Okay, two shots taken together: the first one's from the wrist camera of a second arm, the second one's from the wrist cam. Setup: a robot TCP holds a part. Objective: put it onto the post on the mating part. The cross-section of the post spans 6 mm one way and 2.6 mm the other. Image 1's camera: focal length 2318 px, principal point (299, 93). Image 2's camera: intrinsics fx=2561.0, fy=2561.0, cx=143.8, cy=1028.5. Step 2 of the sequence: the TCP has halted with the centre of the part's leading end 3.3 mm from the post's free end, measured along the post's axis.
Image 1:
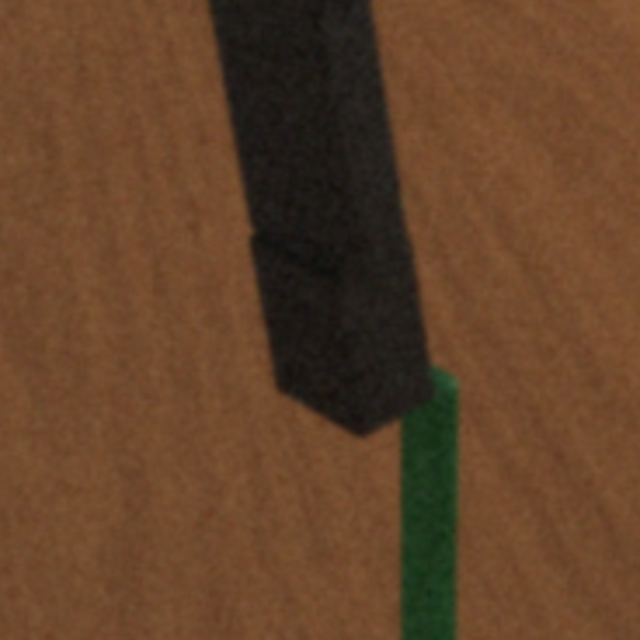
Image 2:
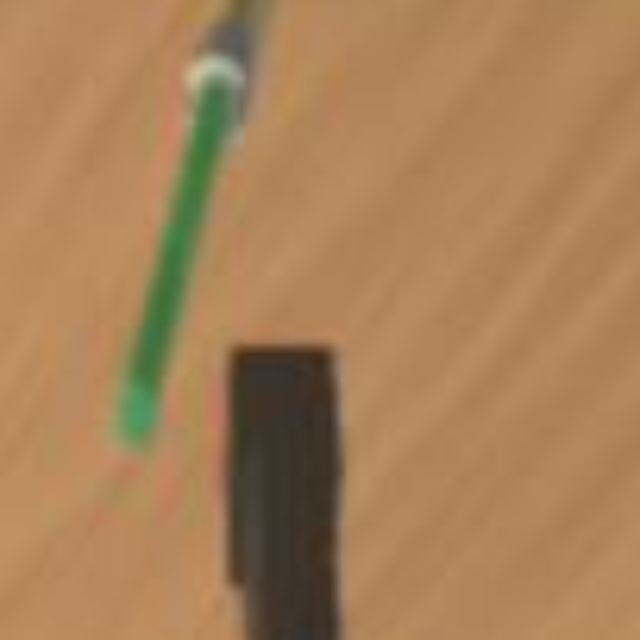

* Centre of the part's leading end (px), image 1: (355, 395)
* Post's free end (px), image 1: (429, 370)
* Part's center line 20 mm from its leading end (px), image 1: (315, 160)
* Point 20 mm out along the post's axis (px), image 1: (430, 138)
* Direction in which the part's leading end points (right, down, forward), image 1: [0.16, 0.90, 0.41]
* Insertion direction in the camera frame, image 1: [0.02, 0.94, 0.35]
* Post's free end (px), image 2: (133, 416)
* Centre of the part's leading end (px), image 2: (277, 406)
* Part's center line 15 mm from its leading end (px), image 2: (285, 542)
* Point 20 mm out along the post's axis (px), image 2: (89, 586)
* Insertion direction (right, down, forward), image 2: [0.15, -0.74, 0.65]
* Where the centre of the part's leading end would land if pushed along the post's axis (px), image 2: (283, 380)
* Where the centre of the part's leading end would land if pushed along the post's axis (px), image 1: (356, 433)

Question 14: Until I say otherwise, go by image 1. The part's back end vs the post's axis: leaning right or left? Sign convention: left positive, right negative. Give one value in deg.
8

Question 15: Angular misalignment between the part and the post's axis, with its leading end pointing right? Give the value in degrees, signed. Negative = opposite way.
8

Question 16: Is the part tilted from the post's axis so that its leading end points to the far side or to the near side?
Far side

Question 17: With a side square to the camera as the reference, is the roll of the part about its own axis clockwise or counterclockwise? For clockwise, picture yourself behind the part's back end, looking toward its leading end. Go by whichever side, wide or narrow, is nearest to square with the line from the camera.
Counterclockwise

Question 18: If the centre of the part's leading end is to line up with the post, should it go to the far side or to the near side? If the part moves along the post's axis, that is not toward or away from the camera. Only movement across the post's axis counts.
Far side

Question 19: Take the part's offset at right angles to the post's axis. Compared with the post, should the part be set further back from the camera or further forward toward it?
Further back
